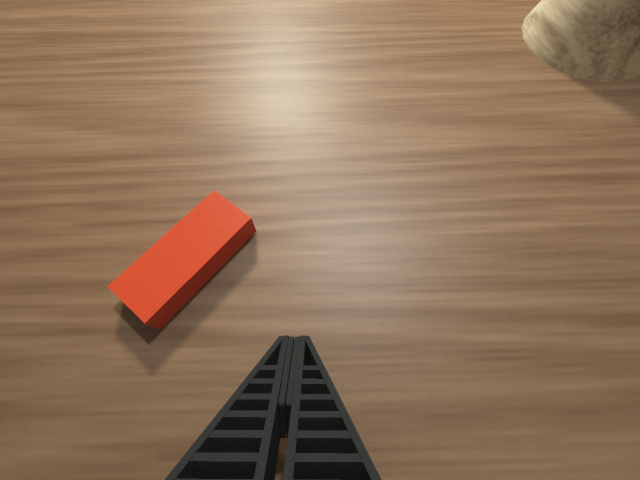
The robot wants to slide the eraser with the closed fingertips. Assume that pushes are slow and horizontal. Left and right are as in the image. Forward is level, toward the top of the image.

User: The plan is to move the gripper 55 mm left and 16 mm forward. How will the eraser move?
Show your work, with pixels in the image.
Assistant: The push goes from (294, 350) to (150, 306).
In the image, it goes mostly left.
The center of mass is at (188, 256).
The push's line passes below the center of mass.
Pushing left, below the center of mass, turns it clockwise.
Answer: It slides, and turns clockwise by about 25° (seen from above).
